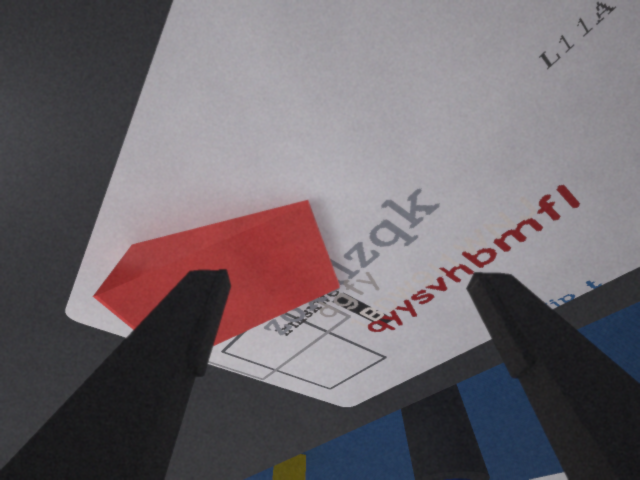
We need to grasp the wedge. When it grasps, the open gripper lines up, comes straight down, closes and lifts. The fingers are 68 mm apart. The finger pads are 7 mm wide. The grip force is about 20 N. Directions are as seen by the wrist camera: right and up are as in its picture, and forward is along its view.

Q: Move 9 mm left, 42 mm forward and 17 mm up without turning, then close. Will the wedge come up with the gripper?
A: No.

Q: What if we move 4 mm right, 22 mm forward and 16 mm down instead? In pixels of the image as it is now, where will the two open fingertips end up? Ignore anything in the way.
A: (259, 312) and (448, 314)

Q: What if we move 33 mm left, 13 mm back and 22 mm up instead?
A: (74, 193) and (360, 197)

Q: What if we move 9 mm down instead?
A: (229, 307) and (469, 309)

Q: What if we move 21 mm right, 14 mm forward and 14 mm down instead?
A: (307, 313) and (511, 314)

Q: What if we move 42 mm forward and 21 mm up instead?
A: (260, 214) and (419, 217)

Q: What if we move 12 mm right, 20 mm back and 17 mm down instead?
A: (257, 369) and (572, 370)

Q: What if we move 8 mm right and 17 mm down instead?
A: (259, 338) and (498, 339)
